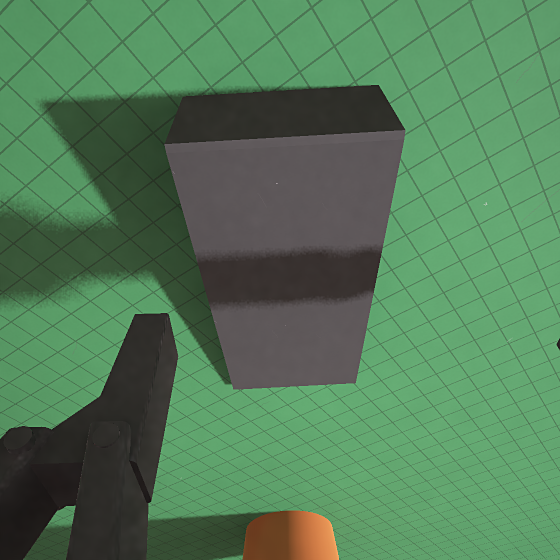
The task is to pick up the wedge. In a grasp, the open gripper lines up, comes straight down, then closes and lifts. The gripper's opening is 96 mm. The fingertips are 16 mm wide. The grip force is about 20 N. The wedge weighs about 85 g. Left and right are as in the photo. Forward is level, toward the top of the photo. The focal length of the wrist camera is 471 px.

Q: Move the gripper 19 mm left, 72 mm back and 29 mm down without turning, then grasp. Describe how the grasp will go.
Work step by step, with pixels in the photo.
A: Open fingertips: (163, 411) and (410, 403)
Their height above the table: 14 mm
Way in: clear.
Between the pads: nothing. They close 8 mm short of it.
Answer: The fingers miss it, and close on air.
